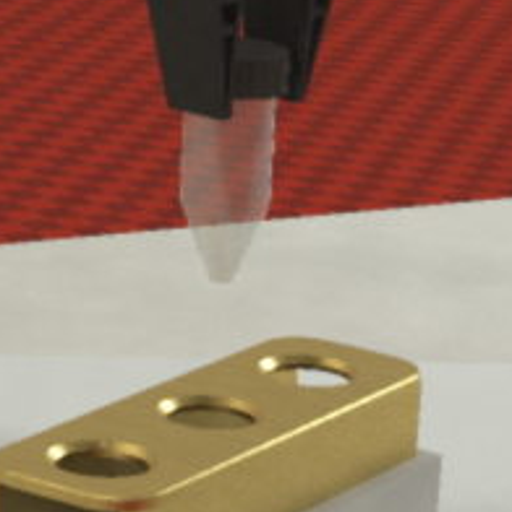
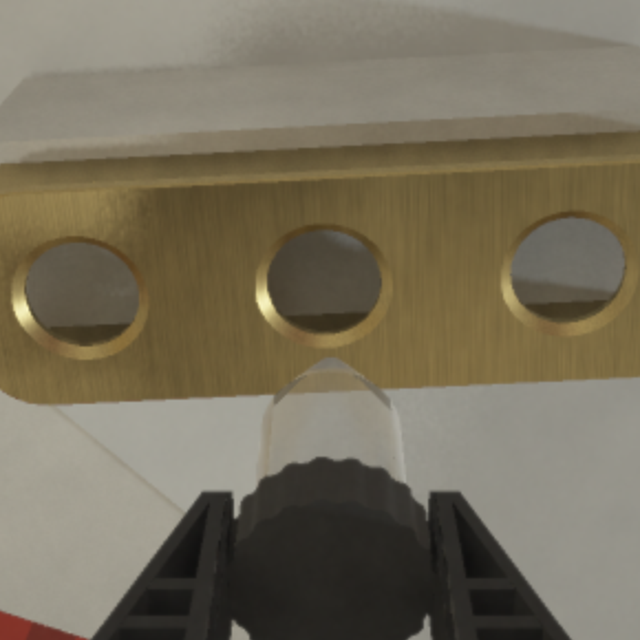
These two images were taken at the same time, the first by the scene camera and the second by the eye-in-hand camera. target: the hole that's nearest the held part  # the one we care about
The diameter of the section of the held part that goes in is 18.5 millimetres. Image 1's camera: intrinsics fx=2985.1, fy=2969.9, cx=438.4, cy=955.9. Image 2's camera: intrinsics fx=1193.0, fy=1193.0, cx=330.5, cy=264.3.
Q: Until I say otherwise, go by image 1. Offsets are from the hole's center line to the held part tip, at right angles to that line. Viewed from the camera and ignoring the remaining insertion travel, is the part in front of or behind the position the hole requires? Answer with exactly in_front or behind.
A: behind
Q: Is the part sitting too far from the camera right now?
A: Yes
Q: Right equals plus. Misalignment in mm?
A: 0.7 mm
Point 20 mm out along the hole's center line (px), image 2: [323, 342]
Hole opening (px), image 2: [324, 287]
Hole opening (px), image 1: [210, 412]
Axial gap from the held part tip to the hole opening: 28.7 mm
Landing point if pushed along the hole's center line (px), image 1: [214, 411]
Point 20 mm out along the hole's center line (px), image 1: [215, 321]
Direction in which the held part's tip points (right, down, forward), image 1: [-0.08, 0.88, 0.47]
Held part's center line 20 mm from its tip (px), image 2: [331, 446]
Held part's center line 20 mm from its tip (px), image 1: [225, 185]
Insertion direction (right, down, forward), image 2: [0.00, -0.41, 0.91]
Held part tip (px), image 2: [331, 371]
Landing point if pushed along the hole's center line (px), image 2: [331, 287]
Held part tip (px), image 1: [220, 280]
